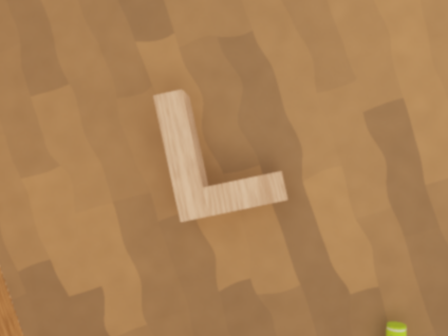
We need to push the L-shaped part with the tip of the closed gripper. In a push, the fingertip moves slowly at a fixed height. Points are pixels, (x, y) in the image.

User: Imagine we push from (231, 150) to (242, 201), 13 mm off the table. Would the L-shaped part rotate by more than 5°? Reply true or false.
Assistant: true
